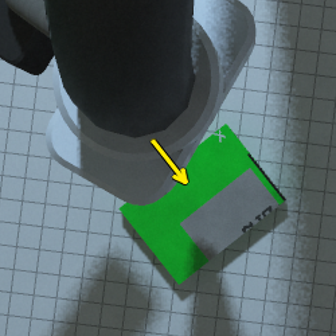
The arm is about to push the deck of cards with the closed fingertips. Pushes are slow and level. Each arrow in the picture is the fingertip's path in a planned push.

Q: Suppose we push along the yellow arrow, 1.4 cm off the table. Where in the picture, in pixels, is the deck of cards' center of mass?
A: (203, 203)

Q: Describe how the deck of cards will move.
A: It slides along with almost no turn.
